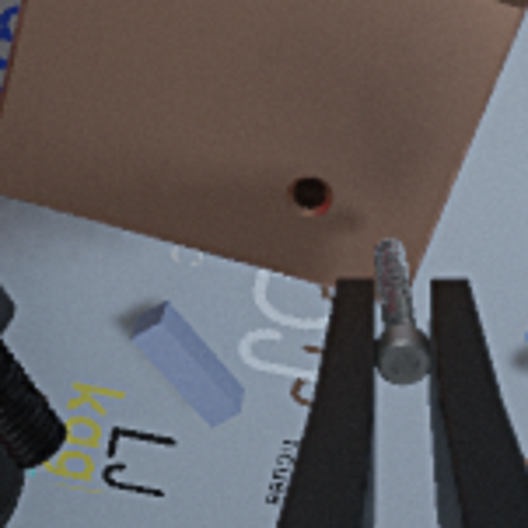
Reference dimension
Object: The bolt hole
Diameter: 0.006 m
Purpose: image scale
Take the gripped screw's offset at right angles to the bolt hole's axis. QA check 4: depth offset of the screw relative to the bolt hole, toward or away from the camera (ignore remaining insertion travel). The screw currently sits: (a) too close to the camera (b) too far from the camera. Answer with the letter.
b
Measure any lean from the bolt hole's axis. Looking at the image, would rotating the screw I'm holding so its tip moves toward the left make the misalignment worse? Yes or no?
Yes
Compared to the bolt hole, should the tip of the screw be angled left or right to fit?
Right.
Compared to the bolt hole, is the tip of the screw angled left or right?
Left.
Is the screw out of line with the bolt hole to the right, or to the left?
right
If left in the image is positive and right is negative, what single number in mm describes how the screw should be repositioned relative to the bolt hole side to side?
+13.4 mm
